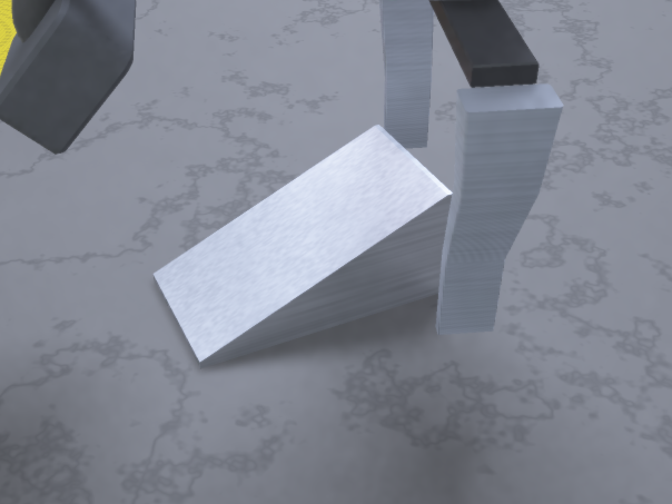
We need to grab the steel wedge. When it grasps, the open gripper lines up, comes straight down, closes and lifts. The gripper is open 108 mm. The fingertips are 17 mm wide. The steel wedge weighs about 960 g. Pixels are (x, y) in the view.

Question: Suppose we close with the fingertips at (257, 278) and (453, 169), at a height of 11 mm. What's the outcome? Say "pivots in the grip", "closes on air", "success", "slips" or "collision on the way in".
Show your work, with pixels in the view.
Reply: Way in: a finger hits the steel wedge at (271, 274).
Answer: collision on the way in
